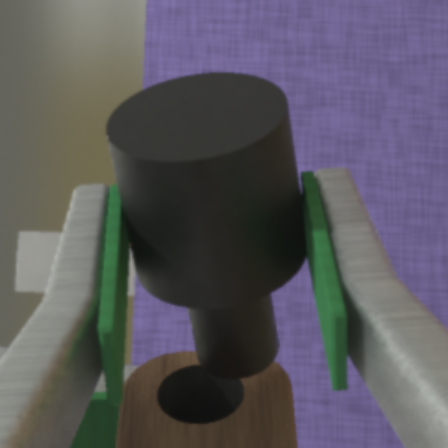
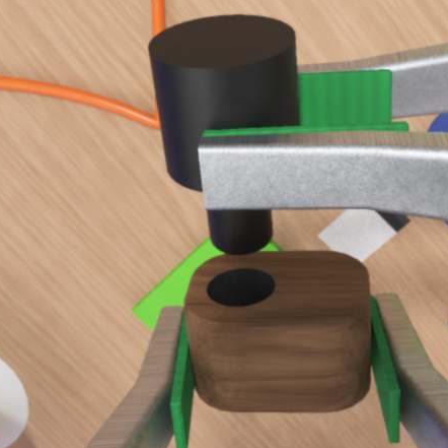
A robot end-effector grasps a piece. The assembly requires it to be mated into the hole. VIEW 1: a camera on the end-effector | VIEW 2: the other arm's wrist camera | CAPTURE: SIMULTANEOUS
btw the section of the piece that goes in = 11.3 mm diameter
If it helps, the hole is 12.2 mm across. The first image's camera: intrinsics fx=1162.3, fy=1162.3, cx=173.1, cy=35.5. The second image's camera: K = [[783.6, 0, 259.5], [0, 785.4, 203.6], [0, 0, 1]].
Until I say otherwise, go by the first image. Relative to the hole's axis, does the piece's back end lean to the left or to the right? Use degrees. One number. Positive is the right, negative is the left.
-5

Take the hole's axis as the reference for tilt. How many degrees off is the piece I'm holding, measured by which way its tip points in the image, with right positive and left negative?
5°

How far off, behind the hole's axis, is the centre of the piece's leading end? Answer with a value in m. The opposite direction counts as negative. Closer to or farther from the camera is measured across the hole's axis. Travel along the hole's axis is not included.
-0.0003

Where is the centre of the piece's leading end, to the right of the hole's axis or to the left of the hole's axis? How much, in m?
right, 0.0056 m

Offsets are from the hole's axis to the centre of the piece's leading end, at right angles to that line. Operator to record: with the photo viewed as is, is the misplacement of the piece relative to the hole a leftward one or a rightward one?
Rightward

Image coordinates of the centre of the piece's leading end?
(238, 352)

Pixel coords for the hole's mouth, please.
(200, 393)

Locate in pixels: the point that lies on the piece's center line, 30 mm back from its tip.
(204, 162)

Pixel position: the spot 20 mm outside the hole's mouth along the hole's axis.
(190, 273)

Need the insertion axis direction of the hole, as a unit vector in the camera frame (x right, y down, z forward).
[0.08, 0.91, 0.40]

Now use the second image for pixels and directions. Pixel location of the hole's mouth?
(240, 286)

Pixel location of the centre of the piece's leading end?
(241, 237)

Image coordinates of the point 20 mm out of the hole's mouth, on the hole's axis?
(231, 184)

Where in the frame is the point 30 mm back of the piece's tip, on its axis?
(226, 81)

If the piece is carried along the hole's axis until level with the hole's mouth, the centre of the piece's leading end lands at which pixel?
(244, 269)

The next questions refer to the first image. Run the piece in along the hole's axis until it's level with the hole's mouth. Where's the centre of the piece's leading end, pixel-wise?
(241, 392)

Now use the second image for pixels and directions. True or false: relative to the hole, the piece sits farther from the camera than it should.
True

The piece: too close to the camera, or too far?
Too far
